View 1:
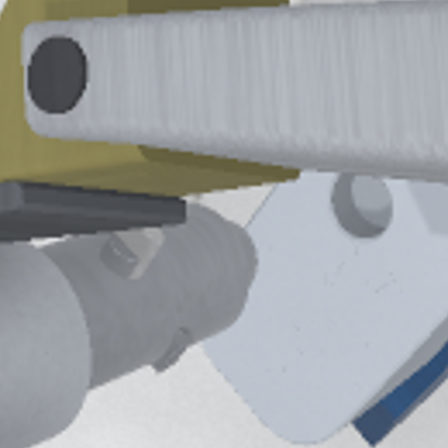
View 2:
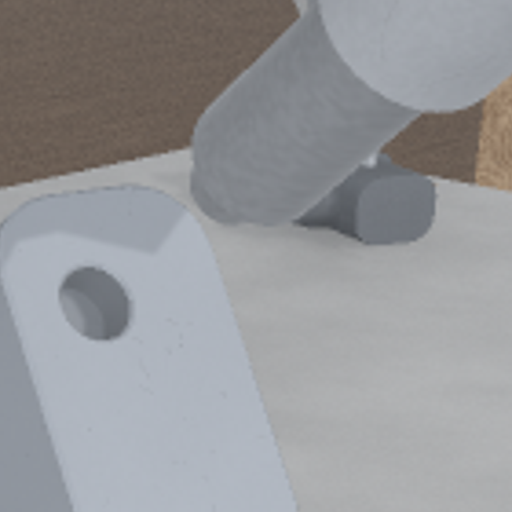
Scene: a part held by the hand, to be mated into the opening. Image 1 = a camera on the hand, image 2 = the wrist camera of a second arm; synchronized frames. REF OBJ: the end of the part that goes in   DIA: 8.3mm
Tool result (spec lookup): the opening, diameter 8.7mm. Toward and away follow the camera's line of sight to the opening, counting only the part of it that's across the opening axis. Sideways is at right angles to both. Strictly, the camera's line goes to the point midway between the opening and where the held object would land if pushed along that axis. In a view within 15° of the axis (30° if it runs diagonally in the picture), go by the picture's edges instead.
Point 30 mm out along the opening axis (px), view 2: (243, 184)
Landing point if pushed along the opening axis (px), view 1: (351, 195)
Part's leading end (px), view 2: (225, 189)

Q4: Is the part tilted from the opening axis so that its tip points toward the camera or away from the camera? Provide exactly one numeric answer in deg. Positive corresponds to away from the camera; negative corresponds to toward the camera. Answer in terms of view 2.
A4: 1
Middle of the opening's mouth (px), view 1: (359, 204)
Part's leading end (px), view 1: (227, 256)
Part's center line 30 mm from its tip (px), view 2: (389, 38)
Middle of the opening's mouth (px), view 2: (97, 301)
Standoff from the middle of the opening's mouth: 29 mm

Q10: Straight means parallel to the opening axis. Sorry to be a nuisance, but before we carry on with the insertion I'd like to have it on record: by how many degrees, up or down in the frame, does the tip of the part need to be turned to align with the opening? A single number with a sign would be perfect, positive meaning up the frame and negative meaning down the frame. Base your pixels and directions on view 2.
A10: +2°

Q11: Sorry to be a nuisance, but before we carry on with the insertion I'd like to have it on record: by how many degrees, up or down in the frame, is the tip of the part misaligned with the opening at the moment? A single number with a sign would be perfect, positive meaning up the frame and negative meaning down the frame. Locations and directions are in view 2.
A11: -2°
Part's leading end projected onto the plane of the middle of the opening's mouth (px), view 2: (85, 303)
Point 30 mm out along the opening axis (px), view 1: (232, 270)

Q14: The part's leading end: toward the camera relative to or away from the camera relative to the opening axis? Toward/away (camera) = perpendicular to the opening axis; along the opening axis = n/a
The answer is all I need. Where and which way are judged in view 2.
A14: Toward

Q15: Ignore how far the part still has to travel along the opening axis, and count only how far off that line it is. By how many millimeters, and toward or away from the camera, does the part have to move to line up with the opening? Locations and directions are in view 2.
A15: 1 mm away from the camera.

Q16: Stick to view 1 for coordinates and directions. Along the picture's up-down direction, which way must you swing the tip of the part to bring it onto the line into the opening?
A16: Upward

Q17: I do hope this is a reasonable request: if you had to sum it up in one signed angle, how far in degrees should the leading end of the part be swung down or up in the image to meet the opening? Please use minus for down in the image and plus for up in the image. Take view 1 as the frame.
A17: +3°
